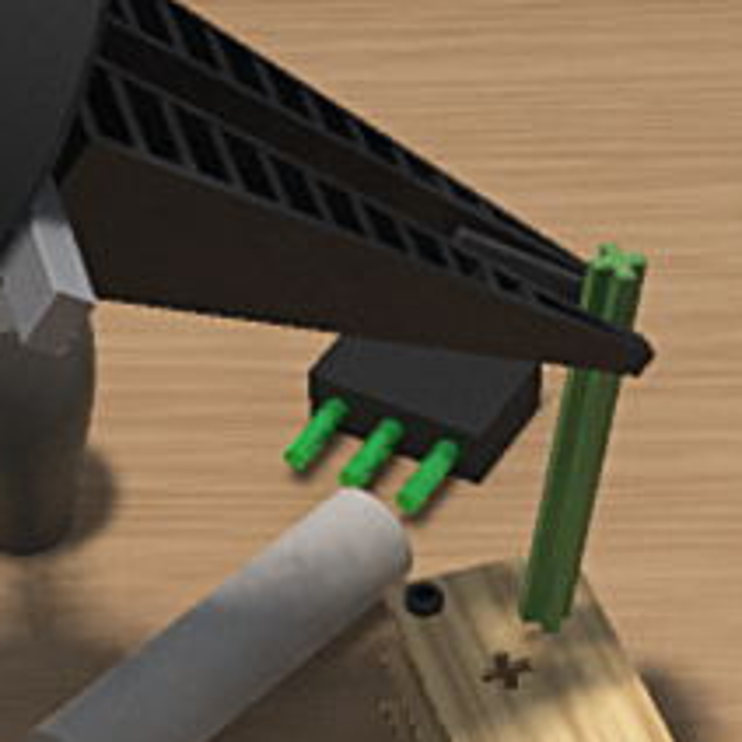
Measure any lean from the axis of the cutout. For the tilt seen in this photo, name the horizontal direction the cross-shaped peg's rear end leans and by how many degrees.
Right, 6.5°
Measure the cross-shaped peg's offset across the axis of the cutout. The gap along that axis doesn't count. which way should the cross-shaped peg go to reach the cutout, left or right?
left
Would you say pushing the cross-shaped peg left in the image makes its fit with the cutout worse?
No
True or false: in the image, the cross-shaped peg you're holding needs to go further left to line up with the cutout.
True
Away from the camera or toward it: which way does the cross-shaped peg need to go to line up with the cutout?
toward
